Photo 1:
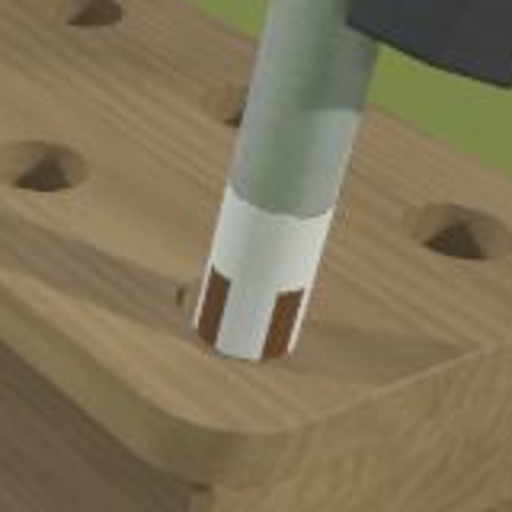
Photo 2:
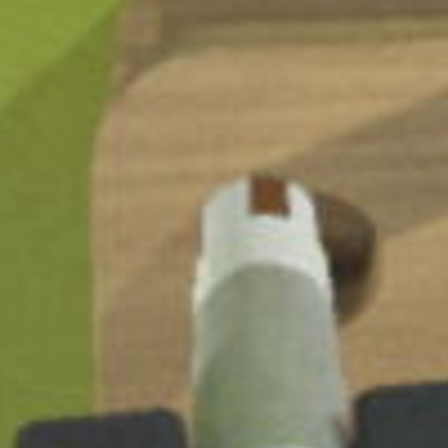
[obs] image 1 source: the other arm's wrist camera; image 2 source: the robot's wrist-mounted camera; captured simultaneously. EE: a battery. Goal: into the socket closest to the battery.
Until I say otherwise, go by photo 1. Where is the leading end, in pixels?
[243, 333]
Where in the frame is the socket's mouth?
[237, 307]
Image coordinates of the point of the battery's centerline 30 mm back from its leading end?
[313, 69]
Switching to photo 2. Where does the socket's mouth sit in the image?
[309, 265]
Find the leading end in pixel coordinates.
[259, 233]
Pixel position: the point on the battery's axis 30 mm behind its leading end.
[269, 414]
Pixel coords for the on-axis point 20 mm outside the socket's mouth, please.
[323, 379]
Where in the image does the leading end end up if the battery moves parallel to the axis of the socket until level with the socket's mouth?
[259, 232]
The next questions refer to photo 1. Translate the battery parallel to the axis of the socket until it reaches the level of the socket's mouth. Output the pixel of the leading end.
[243, 335]
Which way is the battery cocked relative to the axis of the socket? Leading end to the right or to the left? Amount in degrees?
0 degrees
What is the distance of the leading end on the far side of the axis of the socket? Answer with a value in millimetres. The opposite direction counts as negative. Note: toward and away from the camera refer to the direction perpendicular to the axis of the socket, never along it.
-5.1
